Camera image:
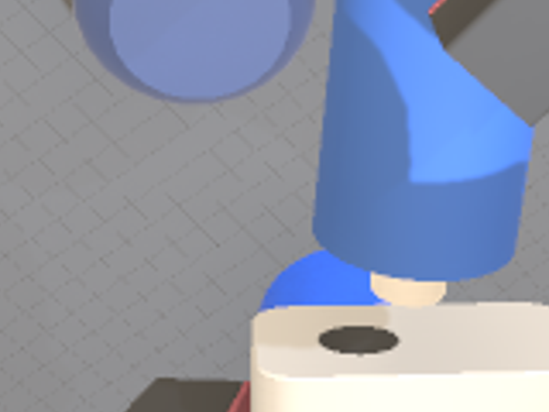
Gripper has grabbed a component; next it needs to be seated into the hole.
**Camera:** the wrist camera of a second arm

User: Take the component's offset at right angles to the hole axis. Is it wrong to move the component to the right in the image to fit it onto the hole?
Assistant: Yes
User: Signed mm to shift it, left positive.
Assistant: 4.5 mm
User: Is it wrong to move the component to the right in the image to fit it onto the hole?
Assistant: Yes
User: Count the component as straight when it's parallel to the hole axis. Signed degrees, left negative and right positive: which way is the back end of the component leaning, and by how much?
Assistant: +4.5°
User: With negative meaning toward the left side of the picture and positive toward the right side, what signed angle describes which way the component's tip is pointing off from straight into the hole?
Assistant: -4.5°
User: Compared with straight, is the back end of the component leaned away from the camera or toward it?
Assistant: Toward the camera
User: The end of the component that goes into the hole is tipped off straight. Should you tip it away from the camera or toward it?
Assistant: toward
